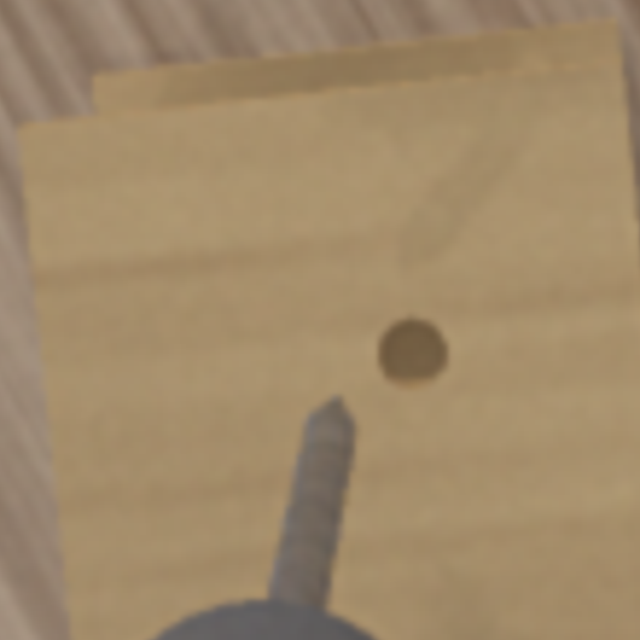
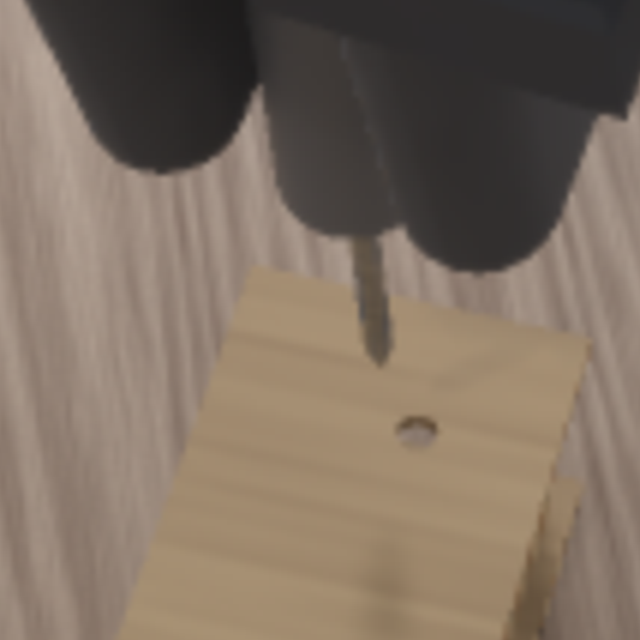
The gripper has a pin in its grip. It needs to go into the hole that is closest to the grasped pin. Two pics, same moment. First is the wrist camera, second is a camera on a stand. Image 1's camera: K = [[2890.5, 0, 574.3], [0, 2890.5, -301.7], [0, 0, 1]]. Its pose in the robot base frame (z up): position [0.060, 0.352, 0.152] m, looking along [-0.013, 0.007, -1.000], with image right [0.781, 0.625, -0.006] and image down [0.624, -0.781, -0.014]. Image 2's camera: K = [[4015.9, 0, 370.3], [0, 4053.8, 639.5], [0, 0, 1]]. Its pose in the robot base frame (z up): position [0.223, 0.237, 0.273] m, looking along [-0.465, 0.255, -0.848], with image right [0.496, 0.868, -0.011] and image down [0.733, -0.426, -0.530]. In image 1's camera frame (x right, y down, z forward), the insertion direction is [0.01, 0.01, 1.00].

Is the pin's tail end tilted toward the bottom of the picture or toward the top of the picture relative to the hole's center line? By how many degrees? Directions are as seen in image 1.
down, 10°
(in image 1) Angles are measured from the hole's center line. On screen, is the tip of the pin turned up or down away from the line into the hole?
up
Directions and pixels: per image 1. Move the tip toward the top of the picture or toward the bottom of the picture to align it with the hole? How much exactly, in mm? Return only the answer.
up, 0.3 mm
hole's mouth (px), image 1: (412, 354)
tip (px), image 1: (336, 399)
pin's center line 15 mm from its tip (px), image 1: (305, 556)
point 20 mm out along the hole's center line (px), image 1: (380, 465)
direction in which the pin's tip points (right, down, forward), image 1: [0.00, -0.15, 0.99]
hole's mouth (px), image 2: (417, 432)
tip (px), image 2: (381, 365)
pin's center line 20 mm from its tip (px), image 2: (364, 236)
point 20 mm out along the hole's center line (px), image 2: (417, 271)
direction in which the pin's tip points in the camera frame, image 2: [0.06, 0.39, 0.92]
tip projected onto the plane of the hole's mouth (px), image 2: (382, 424)
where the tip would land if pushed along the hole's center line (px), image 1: (351, 360)
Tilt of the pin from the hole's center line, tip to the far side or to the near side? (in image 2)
far side
